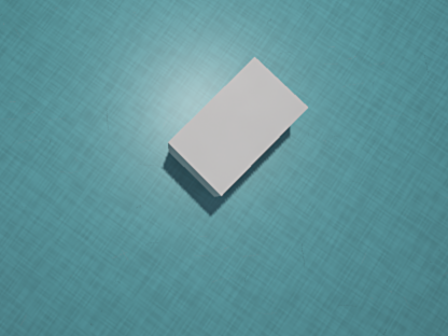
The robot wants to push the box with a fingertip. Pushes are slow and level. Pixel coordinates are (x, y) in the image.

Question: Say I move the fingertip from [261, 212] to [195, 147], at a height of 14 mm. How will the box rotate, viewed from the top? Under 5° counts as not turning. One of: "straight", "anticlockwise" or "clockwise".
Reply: clockwise
